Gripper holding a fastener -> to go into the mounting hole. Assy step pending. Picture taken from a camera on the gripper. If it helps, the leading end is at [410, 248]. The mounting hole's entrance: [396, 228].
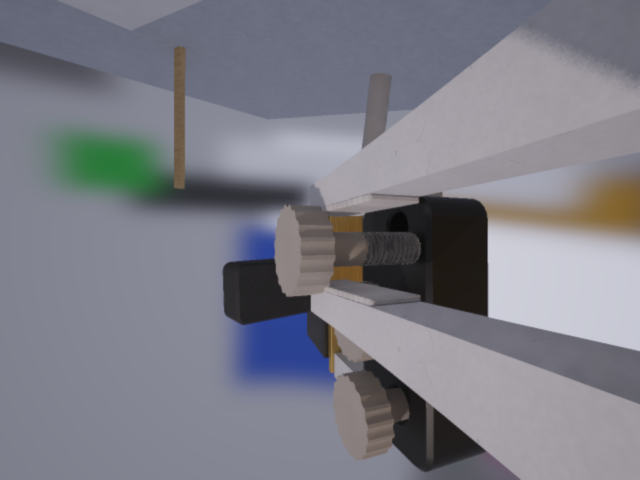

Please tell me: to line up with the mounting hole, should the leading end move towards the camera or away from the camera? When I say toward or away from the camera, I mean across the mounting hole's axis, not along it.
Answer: away
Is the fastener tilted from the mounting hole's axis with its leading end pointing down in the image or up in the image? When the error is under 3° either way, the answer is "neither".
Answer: neither
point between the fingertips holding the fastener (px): [327, 248]
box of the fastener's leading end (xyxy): [401, 232, 421, 263]
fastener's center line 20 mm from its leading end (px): [353, 249]
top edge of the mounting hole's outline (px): [396, 212]
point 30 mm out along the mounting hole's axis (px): [311, 227]
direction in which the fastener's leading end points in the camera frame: [0.93, 0.00, 0.38]
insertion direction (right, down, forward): [0.93, -0.01, 0.36]
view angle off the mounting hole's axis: 54.7°
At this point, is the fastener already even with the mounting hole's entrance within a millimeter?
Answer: yes
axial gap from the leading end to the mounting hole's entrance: 0 mm
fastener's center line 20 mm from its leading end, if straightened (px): [353, 249]
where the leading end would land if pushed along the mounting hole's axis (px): [411, 248]
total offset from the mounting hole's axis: 10 mm
